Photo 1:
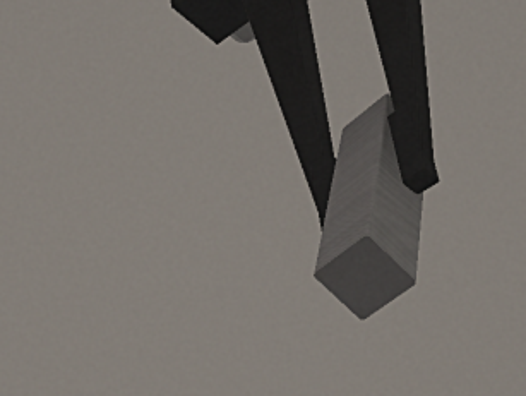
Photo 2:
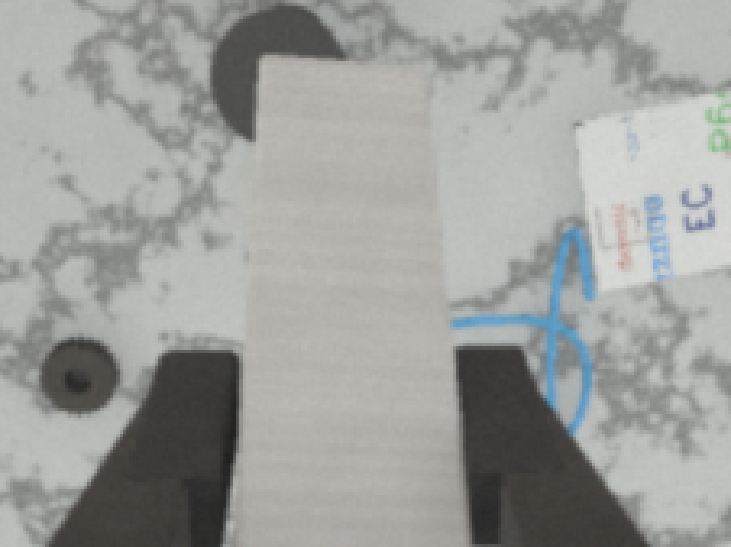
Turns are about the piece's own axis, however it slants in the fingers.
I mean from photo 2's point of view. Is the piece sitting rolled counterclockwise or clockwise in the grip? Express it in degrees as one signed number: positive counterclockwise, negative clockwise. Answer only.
-6
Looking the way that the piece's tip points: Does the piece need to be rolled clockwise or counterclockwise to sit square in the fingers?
Counterclockwise
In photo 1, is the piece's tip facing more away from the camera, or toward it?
Toward
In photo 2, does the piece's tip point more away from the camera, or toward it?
Away
